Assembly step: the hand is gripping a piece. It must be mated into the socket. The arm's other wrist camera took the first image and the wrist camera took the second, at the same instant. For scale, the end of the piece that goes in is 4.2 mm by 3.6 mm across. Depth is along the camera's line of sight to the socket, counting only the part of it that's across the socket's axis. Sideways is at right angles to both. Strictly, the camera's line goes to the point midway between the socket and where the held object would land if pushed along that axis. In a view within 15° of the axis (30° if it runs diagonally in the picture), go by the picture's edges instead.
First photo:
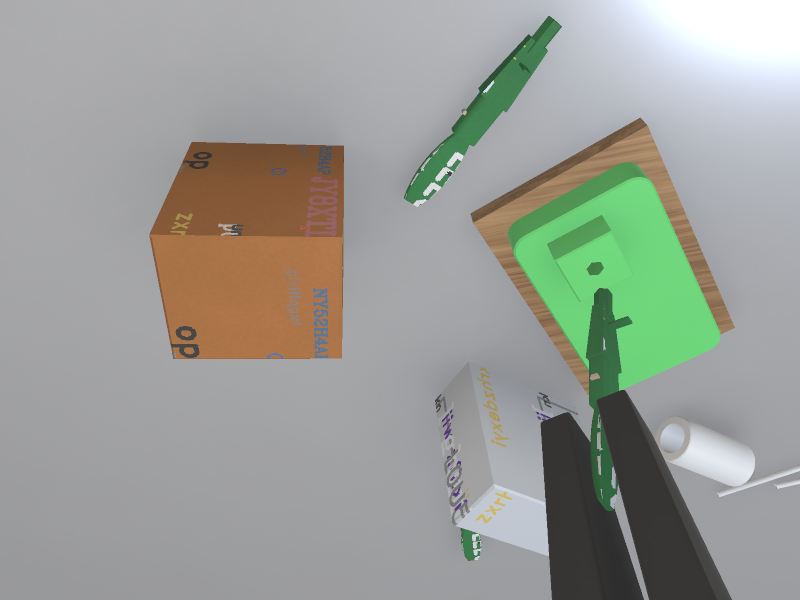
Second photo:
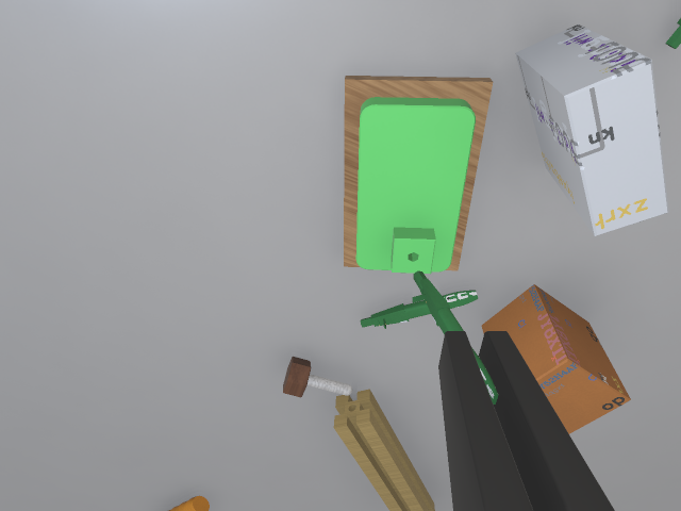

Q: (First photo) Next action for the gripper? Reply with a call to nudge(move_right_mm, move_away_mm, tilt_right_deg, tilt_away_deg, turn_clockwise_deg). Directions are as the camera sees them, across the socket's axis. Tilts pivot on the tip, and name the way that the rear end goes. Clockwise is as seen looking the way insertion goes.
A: nudge(1.0, 0.5, 17, 0, 7)
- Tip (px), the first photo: (603, 293)
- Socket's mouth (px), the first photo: (595, 268)
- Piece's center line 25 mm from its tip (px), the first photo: (603, 376)
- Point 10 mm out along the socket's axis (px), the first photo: (607, 292)
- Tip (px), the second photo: (417, 274)
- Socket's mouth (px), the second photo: (413, 257)
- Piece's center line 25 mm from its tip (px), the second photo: (447, 322)
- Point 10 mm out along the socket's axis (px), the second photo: (415, 273)
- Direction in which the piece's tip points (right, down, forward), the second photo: [-0.24, -0.57, 0.79]
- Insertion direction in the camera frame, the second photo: [0.06, -0.58, 0.81]
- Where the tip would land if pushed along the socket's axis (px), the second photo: (415, 258)
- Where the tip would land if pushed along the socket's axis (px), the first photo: (590, 269)
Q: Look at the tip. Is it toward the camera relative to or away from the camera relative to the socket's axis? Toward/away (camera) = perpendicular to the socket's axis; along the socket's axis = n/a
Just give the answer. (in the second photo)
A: Away
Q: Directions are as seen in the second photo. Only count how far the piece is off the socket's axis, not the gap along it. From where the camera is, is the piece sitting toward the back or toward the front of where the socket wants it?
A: back
